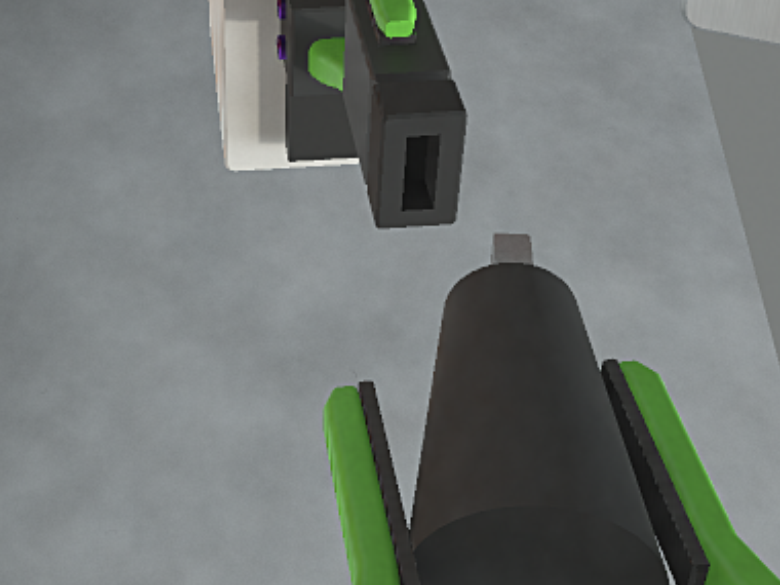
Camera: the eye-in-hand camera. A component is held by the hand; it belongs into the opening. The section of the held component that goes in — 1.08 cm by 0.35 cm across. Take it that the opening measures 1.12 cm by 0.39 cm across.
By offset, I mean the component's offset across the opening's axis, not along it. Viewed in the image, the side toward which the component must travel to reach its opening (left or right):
Left

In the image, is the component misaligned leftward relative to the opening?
No

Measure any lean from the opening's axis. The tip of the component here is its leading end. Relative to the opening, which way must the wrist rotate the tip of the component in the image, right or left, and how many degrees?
Left, 11 degrees

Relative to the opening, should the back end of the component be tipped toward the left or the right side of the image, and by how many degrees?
Toward the right side, 11 degrees

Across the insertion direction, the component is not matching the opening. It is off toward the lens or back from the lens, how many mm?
Toward the lens, 5 mm.

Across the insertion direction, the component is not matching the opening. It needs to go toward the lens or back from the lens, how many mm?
Back from the lens, 5 mm.
